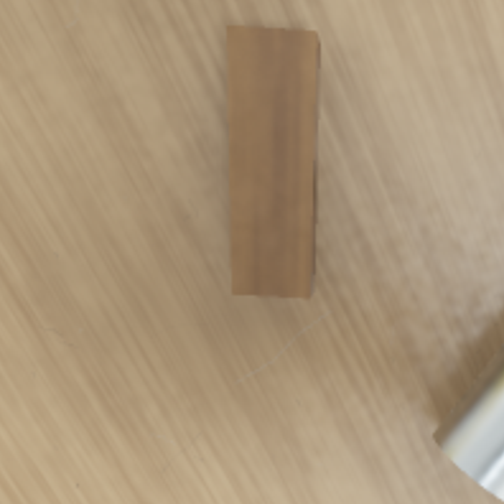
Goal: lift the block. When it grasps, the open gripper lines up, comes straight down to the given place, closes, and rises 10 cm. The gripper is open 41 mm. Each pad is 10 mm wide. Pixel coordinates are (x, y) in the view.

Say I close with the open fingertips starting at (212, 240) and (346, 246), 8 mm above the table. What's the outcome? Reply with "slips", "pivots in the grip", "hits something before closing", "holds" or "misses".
holds
